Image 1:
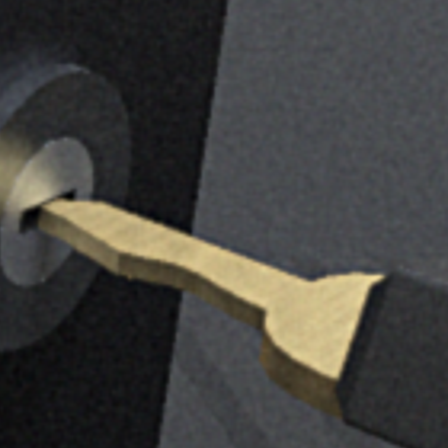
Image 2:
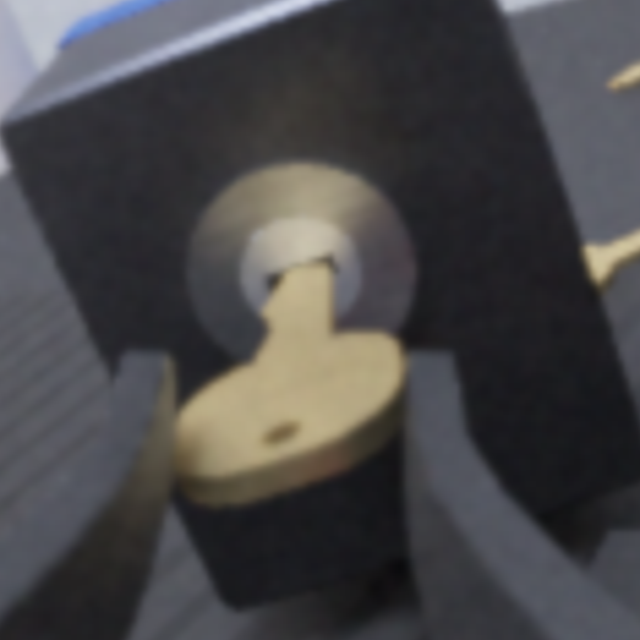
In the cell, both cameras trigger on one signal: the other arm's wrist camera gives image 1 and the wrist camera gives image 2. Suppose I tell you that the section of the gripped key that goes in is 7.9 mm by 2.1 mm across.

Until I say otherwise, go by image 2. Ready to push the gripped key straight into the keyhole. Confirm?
Yes. It's lined up and straight, so push it straight in.

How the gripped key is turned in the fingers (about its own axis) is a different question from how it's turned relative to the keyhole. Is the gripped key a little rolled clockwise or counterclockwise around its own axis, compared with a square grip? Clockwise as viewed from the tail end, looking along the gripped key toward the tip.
Counterclockwise
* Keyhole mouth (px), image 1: [47, 212]
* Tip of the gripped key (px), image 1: [47, 214]
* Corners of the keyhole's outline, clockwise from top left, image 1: [20, 210], [76, 187], [72, 214], [17, 237]
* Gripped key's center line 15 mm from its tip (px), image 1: [188, 268]
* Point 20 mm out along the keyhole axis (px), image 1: [237, 286]
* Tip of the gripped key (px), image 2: [299, 275]
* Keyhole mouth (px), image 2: [300, 274]
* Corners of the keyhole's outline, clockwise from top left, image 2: [262, 276], [331, 252], [339, 272], [271, 296]
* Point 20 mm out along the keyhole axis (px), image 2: [295, 342]
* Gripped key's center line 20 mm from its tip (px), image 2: [294, 344]
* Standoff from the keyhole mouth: 0 mm
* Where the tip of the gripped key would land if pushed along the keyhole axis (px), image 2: [299, 275]
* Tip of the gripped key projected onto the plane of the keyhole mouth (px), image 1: [46, 213]
